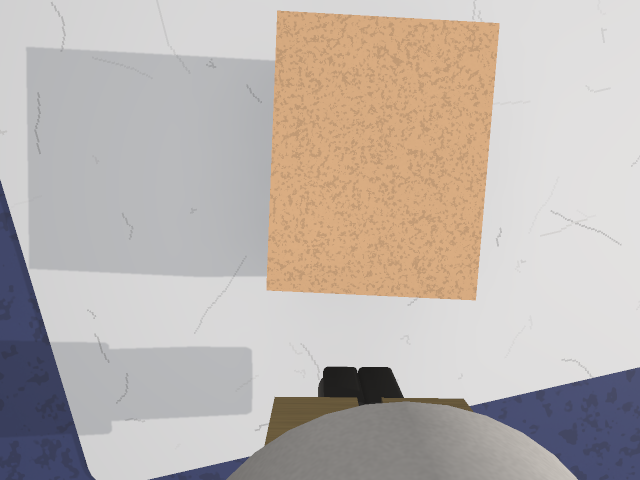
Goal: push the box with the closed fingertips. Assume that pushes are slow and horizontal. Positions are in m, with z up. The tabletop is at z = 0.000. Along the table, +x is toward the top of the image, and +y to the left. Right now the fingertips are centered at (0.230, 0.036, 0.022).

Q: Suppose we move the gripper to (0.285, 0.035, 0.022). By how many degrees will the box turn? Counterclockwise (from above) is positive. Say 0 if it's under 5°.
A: 0

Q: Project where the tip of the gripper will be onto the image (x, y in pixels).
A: (361, 234)

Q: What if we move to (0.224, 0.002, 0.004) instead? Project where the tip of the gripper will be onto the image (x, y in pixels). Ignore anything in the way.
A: (445, 395)

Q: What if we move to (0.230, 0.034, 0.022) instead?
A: (364, 403)

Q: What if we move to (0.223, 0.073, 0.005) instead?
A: (251, 400)

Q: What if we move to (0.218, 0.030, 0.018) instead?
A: (374, 431)

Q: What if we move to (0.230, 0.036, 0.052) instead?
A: (368, 460)

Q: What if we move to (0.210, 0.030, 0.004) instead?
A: (368, 433)
